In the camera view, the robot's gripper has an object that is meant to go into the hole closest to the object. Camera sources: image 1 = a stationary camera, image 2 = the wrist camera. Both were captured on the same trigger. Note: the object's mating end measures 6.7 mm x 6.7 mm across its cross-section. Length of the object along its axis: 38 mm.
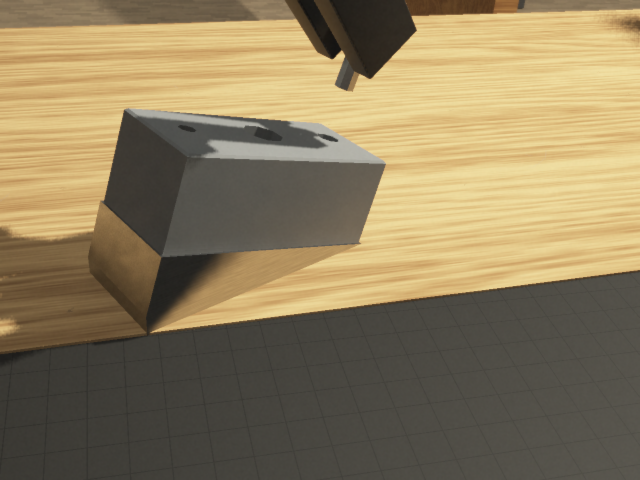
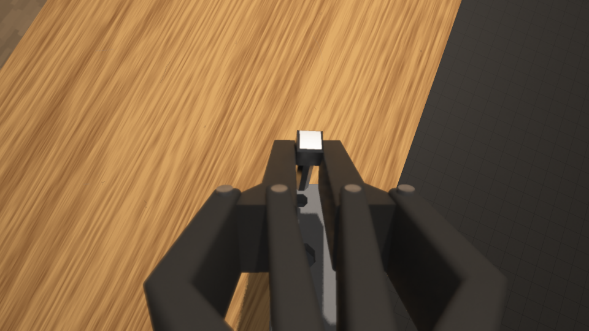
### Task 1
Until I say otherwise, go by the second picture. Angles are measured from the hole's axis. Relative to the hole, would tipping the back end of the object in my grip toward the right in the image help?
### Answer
No
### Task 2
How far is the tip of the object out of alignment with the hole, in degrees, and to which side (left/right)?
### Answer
3.9 degrees, left
